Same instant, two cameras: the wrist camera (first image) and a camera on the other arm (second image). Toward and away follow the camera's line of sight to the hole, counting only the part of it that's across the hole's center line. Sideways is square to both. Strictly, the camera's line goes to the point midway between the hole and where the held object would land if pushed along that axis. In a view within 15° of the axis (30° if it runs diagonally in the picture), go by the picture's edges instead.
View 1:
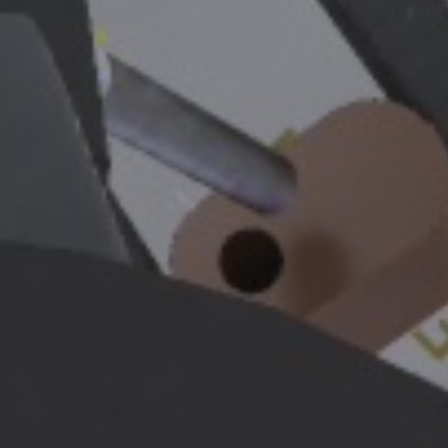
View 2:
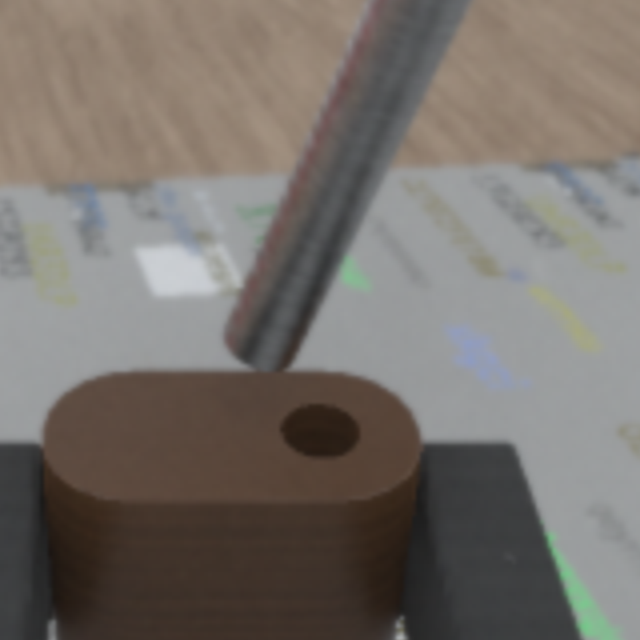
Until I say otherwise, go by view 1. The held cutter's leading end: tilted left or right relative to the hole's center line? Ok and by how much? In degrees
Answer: right, 16°
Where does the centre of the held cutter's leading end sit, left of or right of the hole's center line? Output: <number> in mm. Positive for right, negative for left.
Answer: 4.6
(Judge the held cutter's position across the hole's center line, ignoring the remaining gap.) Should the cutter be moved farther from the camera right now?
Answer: No
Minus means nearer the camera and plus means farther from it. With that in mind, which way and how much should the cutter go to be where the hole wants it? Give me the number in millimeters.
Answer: -1.7 mm
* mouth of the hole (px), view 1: (250, 260)
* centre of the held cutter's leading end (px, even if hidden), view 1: (271, 185)
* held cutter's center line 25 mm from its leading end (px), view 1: (126, 104)
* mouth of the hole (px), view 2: (320, 430)
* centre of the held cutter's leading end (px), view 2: (257, 347)
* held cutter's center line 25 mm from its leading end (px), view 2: (395, 50)
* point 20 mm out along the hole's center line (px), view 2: (339, 195)
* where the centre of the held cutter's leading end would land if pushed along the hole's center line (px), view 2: (253, 442)
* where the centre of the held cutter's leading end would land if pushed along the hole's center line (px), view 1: (288, 217)
